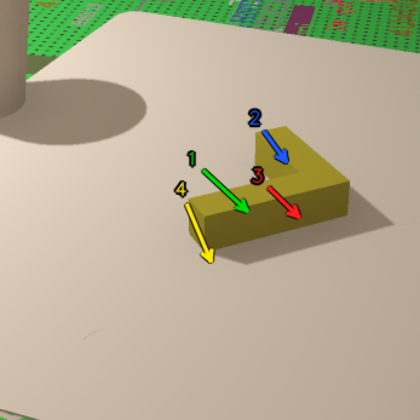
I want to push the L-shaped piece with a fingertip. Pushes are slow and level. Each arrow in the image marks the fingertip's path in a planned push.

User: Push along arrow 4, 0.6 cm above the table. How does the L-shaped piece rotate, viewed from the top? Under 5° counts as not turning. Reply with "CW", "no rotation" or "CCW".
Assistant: CCW
